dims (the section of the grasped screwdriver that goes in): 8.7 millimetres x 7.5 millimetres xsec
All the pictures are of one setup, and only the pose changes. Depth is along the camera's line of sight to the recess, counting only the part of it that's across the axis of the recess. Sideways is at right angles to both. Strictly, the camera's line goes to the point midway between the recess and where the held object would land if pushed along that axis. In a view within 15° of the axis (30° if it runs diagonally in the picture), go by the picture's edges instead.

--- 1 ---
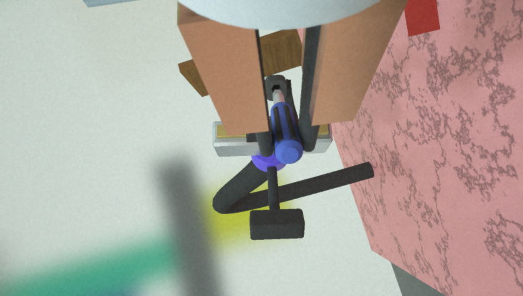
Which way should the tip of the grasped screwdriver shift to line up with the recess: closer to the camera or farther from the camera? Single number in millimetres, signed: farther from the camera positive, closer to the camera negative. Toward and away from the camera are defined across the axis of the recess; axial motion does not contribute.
-0.1
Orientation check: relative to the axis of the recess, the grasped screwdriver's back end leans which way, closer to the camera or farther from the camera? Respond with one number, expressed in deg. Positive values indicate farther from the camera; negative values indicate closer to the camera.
0
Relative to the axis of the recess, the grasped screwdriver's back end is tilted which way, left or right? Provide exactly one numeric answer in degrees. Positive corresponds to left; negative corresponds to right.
0

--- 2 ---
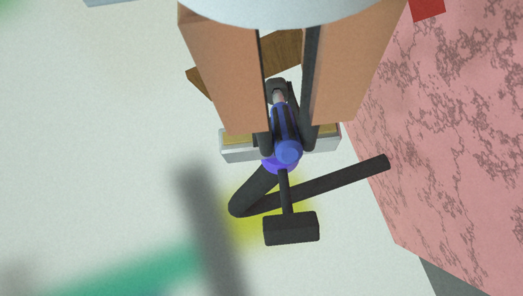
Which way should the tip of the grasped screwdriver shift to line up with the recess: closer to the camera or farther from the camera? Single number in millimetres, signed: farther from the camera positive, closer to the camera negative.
0.0
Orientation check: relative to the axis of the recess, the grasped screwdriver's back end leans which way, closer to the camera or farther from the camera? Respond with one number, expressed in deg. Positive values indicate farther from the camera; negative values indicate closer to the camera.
0
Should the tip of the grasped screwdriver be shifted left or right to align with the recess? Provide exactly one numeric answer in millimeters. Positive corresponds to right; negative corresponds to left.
0.0
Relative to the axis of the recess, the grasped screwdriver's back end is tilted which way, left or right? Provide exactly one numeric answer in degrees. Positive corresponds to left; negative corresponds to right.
0

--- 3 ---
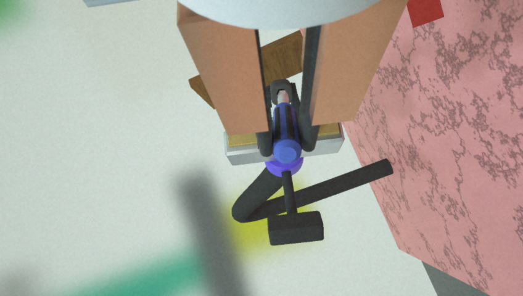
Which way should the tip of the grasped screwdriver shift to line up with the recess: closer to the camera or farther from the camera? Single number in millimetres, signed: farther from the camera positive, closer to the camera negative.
2.6
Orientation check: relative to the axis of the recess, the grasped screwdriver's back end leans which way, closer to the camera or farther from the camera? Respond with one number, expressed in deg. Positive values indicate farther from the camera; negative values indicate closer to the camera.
0
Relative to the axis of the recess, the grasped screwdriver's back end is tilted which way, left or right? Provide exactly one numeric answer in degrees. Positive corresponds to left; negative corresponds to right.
3

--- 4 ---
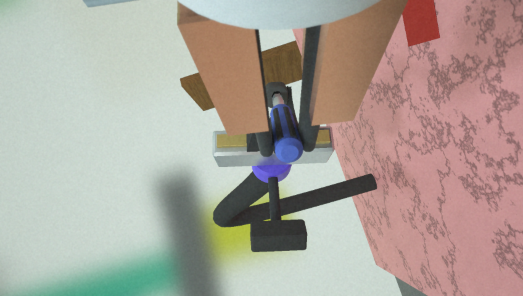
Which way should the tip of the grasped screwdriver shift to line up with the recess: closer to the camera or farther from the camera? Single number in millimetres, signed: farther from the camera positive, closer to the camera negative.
-0.1
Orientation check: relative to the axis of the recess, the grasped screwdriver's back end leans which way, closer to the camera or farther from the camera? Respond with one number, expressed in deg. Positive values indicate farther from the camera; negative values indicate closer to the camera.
0
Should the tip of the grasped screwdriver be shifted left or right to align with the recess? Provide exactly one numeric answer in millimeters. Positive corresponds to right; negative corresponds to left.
0.0
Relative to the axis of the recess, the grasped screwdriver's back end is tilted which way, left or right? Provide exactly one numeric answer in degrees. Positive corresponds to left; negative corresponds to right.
0

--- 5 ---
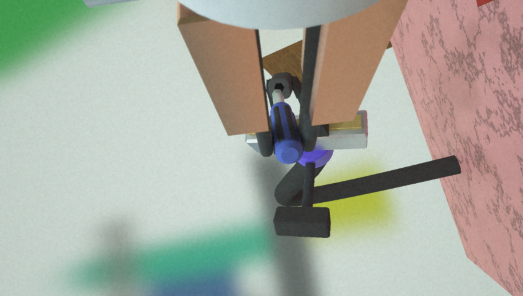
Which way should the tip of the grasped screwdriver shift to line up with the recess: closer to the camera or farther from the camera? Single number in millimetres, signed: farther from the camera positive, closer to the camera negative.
-1.0
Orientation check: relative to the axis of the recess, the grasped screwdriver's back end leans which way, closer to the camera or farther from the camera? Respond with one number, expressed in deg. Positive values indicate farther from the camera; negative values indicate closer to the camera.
-9
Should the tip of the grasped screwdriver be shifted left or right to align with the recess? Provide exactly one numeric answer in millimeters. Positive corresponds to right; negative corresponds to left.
-0.9
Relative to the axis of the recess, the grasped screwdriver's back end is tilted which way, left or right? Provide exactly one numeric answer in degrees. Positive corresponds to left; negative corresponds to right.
-13

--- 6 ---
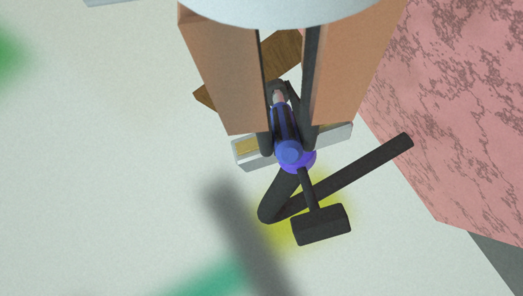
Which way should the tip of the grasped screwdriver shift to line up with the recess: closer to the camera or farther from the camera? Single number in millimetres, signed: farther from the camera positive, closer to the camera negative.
1.7
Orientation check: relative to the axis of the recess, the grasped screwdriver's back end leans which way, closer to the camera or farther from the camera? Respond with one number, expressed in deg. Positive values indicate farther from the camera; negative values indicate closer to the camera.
1
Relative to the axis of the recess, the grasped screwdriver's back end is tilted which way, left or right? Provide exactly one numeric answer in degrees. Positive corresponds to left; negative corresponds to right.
3

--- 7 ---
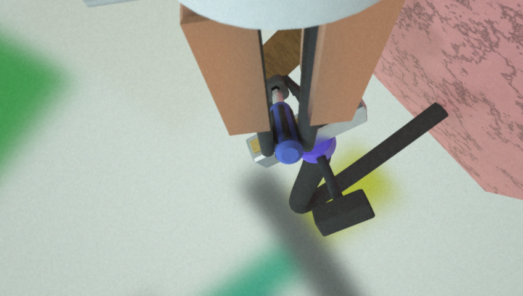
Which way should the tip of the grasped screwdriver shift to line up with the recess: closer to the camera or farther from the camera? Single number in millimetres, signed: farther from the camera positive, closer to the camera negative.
0.0
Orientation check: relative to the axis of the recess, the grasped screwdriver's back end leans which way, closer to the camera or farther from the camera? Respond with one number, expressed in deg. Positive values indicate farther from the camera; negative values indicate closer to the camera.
0
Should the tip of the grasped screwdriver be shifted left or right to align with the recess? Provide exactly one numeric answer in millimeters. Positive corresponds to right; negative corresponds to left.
0.0
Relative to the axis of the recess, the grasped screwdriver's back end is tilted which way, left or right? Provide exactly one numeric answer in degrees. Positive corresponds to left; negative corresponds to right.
0

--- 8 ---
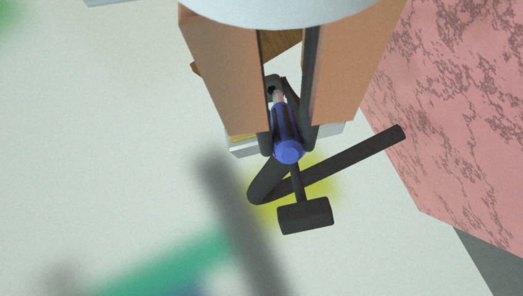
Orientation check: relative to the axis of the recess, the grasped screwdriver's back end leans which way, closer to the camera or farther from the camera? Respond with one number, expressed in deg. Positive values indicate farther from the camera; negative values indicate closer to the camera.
-3
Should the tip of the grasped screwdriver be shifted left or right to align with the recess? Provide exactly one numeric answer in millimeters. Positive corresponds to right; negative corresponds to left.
-3.5
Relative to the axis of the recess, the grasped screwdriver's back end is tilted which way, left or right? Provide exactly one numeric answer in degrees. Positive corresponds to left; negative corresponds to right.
0
